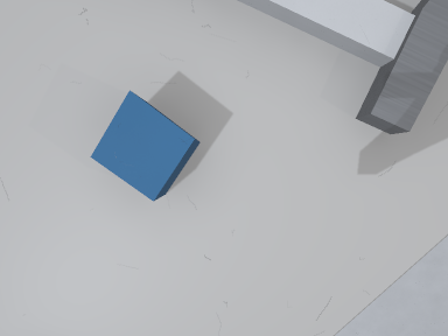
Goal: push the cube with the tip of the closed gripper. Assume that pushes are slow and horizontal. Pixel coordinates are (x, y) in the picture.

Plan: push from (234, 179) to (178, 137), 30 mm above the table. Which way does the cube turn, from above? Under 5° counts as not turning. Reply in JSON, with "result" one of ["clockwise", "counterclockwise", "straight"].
{"result": "counterclockwise"}

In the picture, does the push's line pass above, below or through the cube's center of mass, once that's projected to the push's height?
Above it

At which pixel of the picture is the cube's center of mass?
(150, 149)
